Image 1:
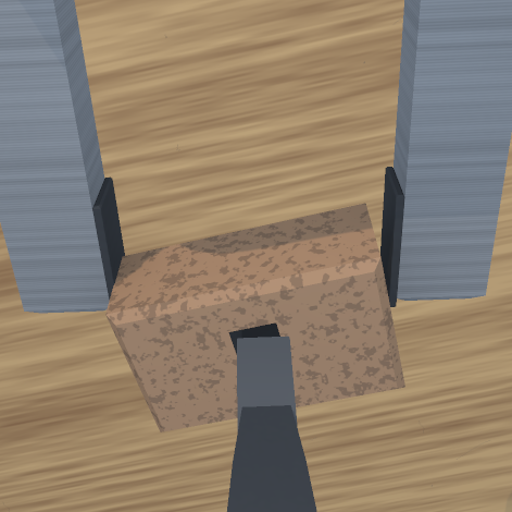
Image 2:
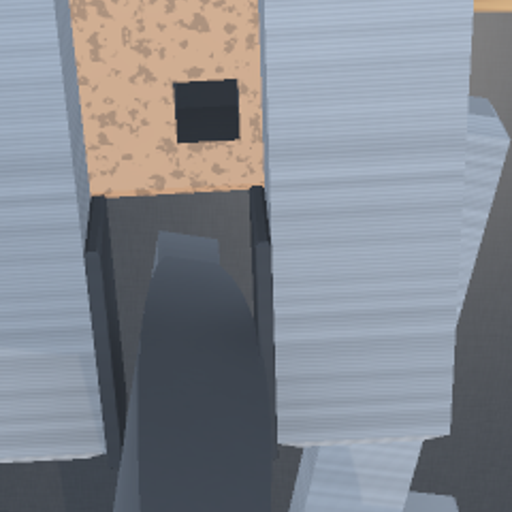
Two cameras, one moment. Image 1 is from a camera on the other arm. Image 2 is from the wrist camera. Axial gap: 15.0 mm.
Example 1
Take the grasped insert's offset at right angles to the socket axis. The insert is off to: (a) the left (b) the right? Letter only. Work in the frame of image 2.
a
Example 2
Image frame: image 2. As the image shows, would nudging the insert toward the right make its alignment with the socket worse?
No
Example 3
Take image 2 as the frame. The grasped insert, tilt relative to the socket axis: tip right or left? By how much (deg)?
0 deg
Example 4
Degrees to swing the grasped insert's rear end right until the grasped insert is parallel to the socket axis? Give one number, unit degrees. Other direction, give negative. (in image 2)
0
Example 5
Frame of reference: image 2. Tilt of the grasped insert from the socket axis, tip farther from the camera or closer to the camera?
Farther
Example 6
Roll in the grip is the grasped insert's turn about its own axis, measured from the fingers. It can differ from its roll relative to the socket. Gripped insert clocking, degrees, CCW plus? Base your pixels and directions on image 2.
-12°
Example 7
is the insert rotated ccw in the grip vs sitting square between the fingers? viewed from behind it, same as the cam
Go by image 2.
no
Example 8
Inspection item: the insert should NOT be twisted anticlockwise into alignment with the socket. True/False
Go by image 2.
False
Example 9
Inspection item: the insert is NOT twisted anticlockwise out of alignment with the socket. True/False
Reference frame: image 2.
True
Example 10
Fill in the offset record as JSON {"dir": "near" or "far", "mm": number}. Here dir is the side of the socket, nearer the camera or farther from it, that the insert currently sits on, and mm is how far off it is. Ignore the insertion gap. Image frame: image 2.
{"dir": "far", "mm": 11}
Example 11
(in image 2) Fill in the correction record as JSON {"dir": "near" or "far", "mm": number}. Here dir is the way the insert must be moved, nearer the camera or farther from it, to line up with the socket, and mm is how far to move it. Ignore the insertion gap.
{"dir": "near", "mm": 11}
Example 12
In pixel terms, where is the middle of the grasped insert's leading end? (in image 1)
[263, 354]
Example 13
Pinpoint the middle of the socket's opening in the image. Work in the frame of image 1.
[258, 345]
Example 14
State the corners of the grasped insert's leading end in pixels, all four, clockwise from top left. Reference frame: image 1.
[236, 337], [289, 335], [289, 369], [239, 371]
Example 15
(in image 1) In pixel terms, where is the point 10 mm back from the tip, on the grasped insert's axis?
[266, 421]
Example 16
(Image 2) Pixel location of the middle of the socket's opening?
[207, 111]
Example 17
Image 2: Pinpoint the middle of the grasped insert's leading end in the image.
[183, 261]
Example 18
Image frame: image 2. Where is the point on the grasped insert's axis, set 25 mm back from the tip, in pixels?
[185, 354]
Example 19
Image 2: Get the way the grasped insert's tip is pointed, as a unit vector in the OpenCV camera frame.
[-0.01, -0.41, 0.91]
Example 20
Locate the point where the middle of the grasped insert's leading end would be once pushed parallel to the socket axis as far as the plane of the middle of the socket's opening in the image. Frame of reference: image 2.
[183, 203]
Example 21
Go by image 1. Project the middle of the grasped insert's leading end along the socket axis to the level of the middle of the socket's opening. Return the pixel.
[262, 282]
